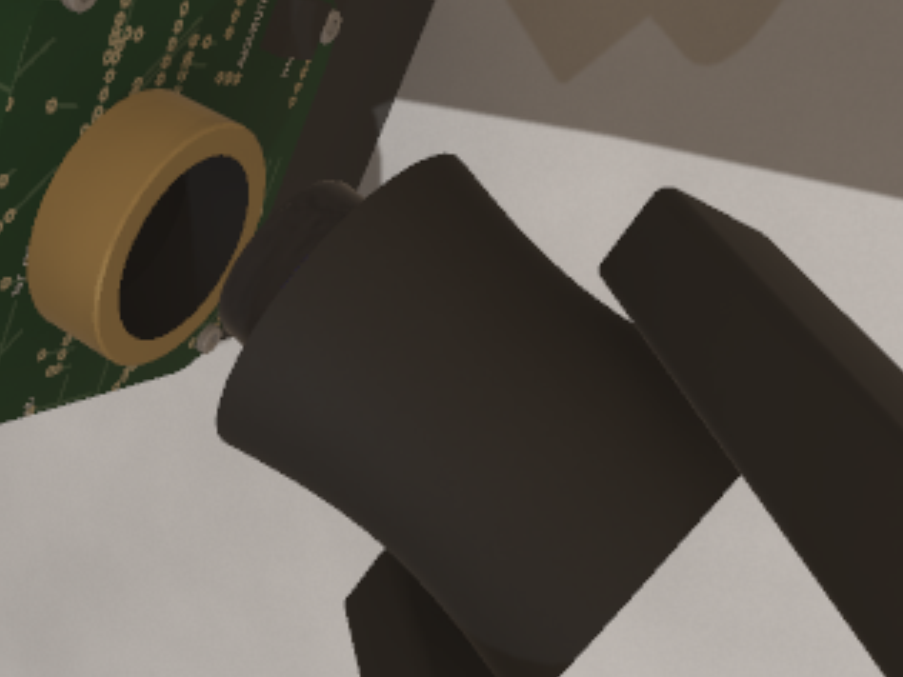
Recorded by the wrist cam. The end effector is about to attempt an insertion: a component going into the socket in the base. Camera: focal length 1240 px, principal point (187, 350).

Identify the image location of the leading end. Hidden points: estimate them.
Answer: (281, 254)
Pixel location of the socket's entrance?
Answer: (186, 249)
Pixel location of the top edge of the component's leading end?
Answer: (337, 183)
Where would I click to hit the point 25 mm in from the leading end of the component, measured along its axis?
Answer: (447, 390)
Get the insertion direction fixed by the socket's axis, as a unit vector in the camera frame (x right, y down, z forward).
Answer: [-0.77, -0.47, 0.43]
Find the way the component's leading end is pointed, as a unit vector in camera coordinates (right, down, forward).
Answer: [-0.70, -0.62, 0.35]
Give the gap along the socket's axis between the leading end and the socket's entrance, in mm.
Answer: 12.0 mm
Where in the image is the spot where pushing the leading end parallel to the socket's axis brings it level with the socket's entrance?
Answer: (200, 210)
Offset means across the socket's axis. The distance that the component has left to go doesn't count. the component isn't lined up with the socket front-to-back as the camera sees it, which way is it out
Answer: forward, toward the camera
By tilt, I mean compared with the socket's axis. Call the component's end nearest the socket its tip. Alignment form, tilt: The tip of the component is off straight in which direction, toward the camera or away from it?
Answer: The tip is off straight by 3° toward the camera.
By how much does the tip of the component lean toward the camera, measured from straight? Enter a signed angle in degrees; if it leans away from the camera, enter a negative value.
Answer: 3°
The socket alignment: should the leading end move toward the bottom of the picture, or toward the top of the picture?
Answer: Down
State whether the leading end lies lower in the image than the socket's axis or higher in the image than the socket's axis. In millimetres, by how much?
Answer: Higher, 5.0 mm
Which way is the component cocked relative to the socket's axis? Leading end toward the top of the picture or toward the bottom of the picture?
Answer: Up
